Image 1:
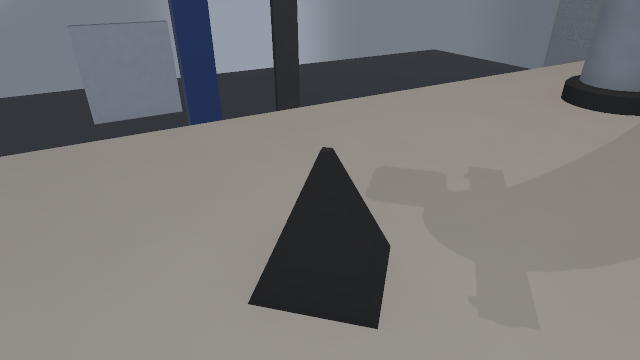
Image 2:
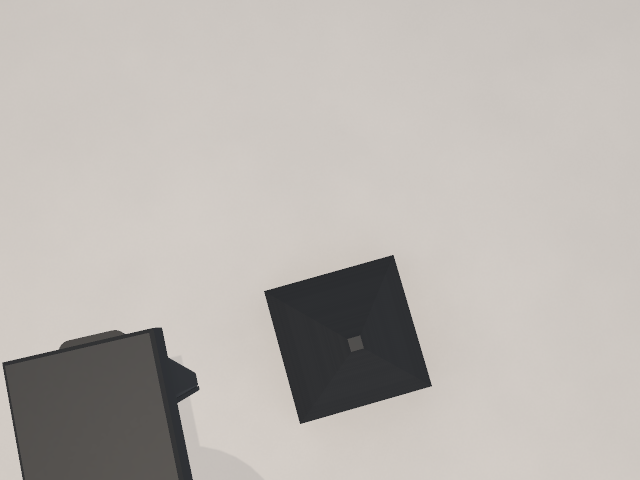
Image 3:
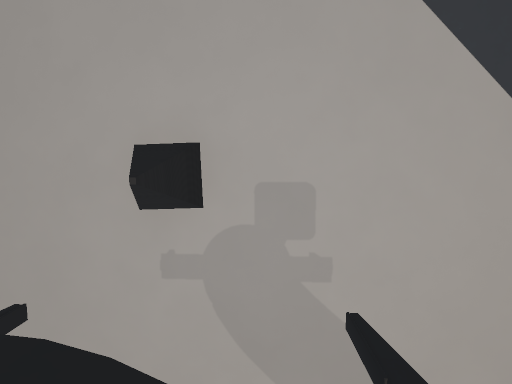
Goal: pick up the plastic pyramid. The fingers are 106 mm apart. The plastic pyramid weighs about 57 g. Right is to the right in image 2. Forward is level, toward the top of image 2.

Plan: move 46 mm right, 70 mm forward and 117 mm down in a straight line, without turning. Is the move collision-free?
Yes
